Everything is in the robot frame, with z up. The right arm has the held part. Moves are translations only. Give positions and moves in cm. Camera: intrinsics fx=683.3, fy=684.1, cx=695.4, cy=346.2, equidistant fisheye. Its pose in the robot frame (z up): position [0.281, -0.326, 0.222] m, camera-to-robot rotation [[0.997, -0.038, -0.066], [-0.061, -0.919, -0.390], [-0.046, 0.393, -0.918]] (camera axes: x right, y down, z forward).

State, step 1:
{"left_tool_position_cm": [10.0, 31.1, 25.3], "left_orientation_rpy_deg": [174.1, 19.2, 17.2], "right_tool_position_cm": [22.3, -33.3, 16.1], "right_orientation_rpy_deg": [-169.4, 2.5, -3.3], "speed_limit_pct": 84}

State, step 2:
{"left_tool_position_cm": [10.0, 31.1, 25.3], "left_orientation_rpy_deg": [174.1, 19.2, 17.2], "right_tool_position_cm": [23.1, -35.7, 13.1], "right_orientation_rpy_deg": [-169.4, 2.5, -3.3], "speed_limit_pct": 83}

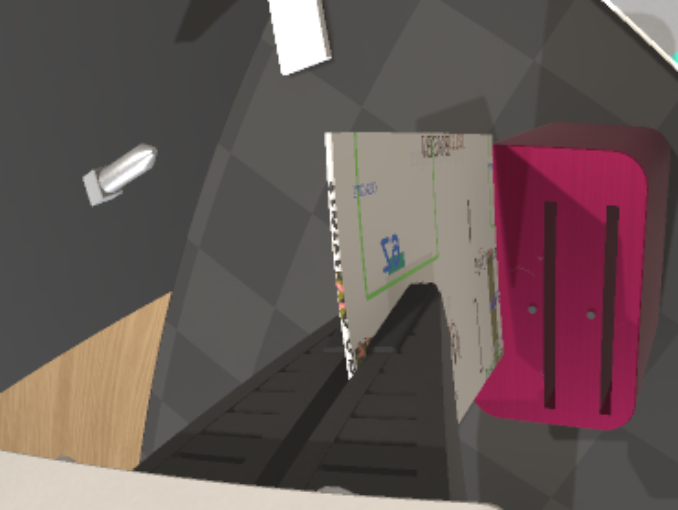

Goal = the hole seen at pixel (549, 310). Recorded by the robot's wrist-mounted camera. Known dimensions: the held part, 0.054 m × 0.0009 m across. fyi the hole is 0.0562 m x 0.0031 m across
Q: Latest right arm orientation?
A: [-169.4, 2.5, -3.3]
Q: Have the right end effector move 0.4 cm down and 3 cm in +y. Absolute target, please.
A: [23.1, -32.7, 12.7]
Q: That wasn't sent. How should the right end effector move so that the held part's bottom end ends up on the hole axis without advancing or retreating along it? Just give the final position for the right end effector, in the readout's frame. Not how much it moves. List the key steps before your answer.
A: Now at [23.1, -35.7, 13.1]
Move by [1.0, -1.9, 0.0]
x: 23.1 + 1.0 = 24.1
y: -35.7 - 1.9 = -37.6
z: 13.1 + 0.0 = 13.1
Final answer: [24.1, -37.6, 13.1]
